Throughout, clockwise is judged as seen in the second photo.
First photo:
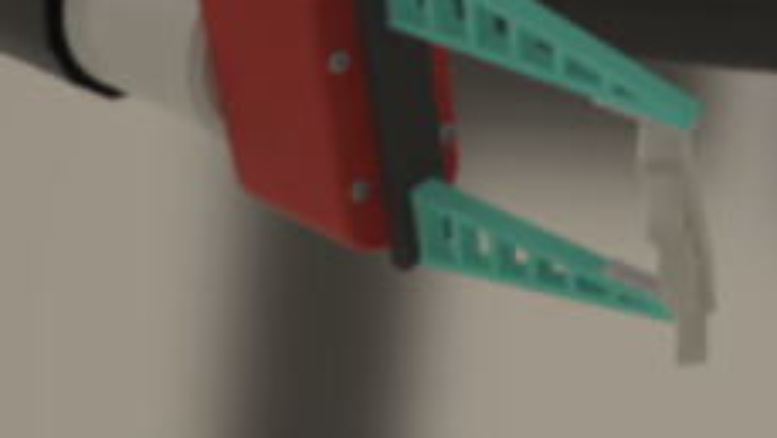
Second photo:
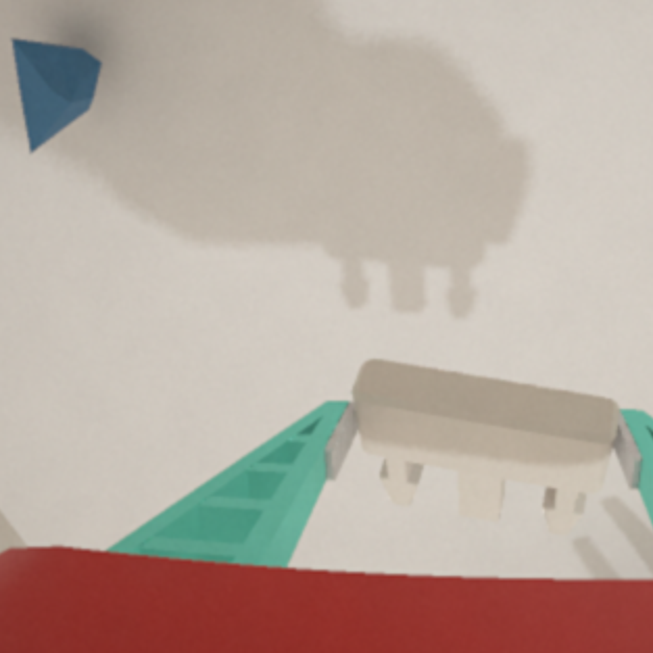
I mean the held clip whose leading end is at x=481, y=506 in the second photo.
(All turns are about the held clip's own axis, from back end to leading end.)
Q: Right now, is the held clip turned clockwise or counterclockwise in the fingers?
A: clockwise
